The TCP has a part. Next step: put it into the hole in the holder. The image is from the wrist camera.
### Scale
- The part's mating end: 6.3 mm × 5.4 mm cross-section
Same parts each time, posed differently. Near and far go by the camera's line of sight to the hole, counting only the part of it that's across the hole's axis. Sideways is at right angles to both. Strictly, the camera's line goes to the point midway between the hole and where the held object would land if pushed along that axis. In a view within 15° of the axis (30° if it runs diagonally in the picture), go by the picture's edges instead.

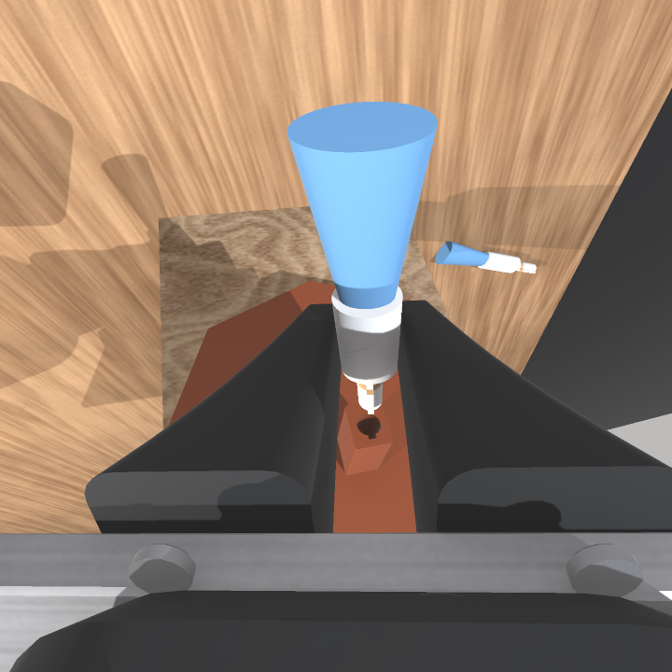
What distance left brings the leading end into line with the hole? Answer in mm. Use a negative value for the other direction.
-2
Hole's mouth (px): (368, 423)
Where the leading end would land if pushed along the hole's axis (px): (365, 412)

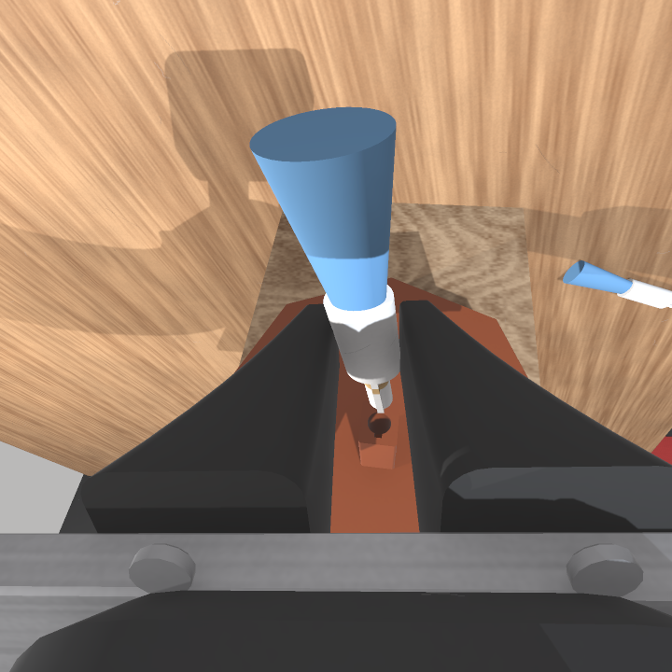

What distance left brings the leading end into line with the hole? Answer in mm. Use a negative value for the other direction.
0
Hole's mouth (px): (379, 422)
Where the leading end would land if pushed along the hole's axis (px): (380, 417)

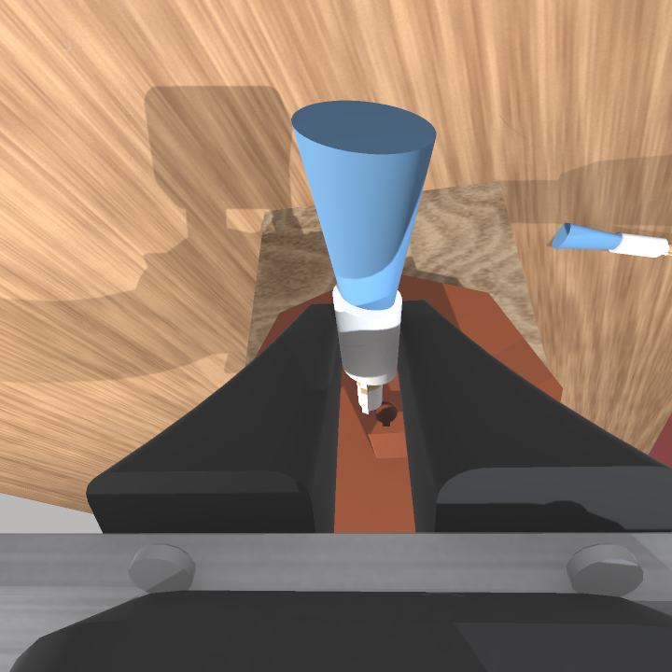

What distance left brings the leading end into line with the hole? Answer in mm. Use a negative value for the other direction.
-3
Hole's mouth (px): (385, 411)
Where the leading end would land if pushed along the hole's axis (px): (375, 416)

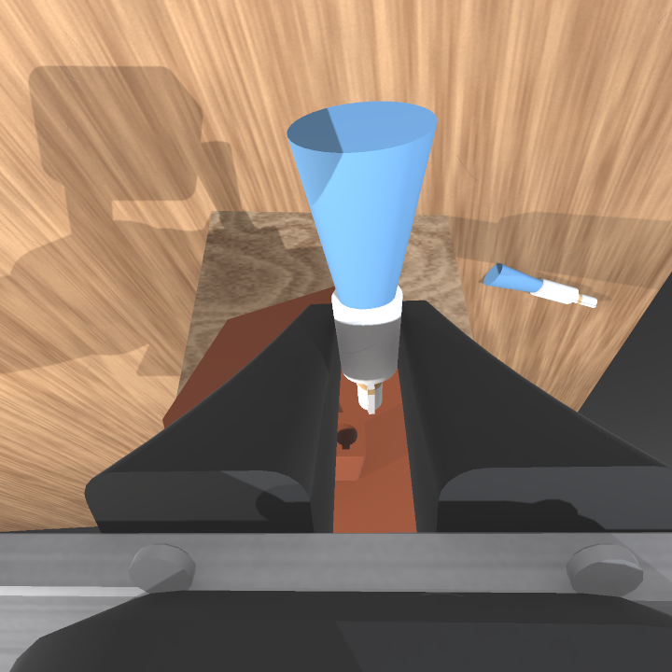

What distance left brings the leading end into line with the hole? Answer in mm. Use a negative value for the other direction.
4
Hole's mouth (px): (345, 433)
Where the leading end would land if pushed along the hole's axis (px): (366, 417)

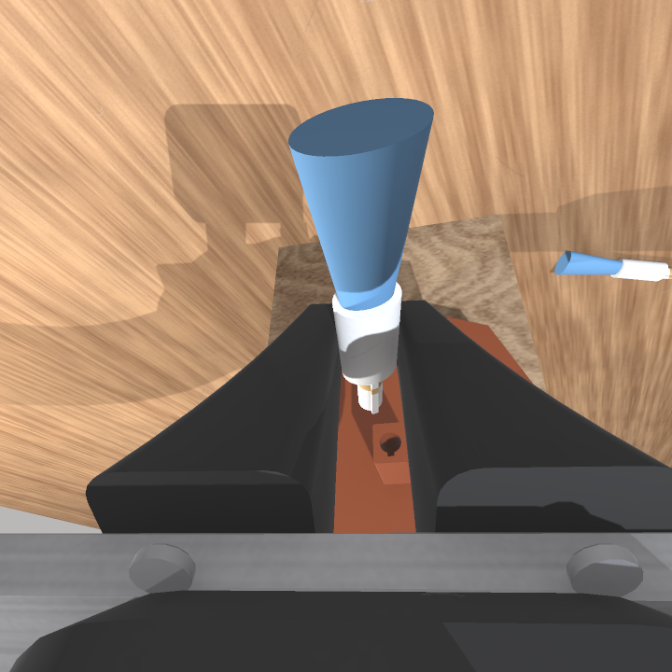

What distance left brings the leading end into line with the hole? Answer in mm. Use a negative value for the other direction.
-1
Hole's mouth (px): (390, 442)
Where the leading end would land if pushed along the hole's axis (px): (384, 438)

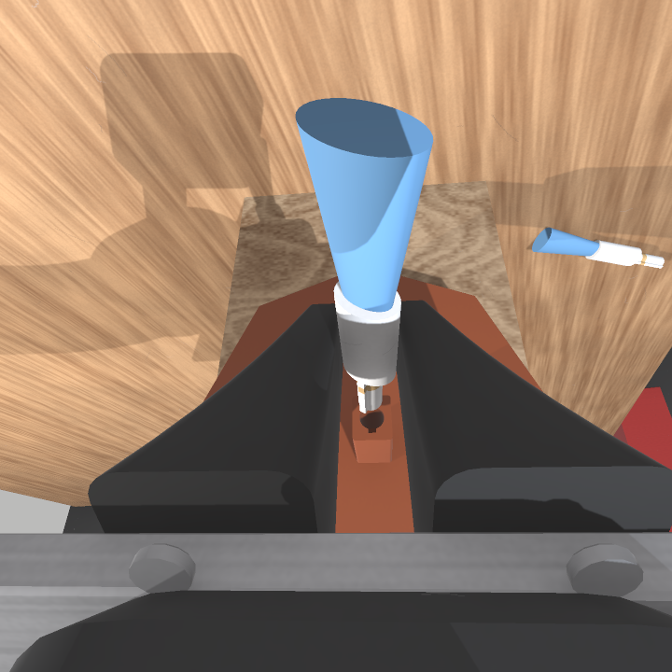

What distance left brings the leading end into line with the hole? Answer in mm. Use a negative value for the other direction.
0
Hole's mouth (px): (371, 417)
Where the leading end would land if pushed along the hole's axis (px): (371, 410)

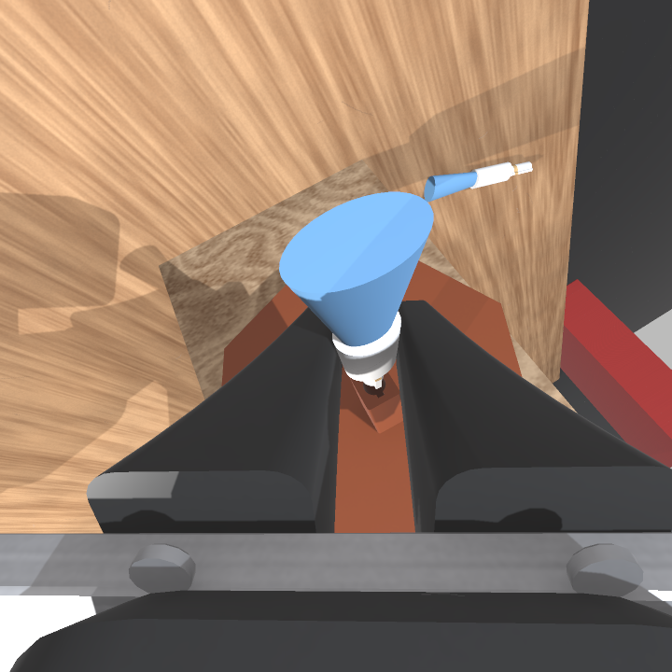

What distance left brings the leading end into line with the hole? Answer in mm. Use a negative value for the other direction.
0
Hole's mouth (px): (374, 384)
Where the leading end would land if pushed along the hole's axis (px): (377, 390)

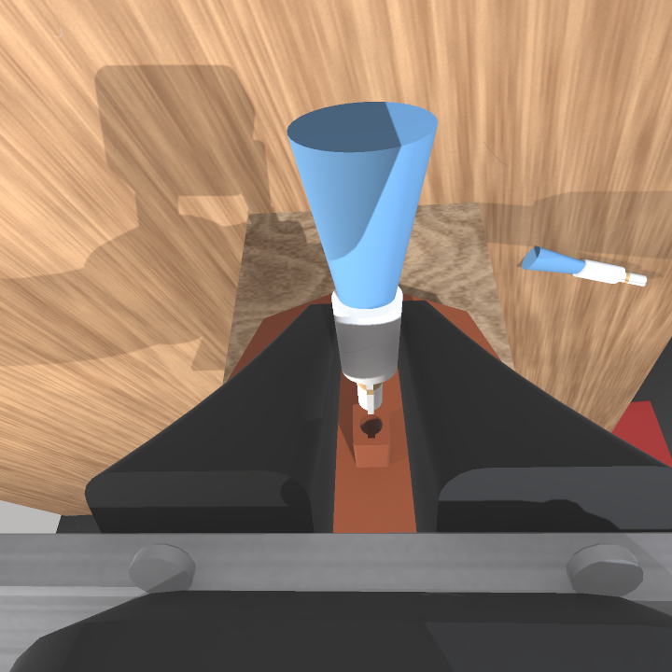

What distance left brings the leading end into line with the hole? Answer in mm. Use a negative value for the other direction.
0
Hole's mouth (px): (371, 424)
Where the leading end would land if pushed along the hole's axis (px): (371, 424)
